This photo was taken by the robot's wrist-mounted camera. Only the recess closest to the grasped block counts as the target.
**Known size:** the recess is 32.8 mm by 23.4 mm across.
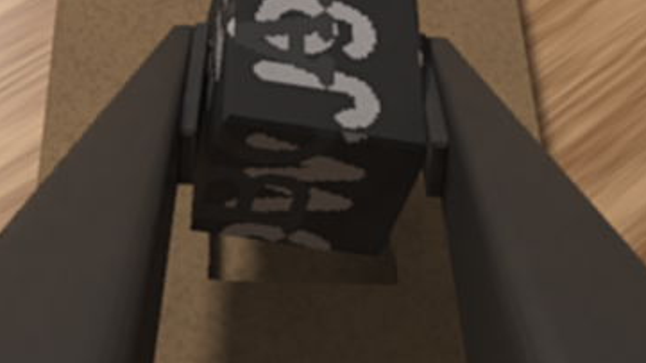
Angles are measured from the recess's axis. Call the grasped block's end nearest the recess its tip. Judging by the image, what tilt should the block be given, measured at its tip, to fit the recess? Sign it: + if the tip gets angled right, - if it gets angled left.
6°

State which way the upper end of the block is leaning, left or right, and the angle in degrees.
Right, 6 degrees

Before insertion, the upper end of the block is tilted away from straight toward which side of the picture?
Right

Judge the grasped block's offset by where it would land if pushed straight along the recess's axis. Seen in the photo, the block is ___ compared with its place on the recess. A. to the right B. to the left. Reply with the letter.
B

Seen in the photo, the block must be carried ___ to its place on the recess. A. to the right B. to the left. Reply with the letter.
A

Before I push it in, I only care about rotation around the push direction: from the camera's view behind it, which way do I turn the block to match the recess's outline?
Counterclockwise

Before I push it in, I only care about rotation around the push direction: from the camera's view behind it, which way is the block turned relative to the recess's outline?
Clockwise

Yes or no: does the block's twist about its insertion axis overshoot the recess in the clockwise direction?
Yes

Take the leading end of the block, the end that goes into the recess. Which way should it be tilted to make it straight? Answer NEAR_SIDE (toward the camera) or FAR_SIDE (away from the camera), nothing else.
FAR_SIDE

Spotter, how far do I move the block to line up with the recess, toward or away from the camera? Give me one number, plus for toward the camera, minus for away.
-2.5 mm

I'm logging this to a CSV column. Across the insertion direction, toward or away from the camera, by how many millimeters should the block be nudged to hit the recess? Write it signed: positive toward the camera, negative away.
-2.5
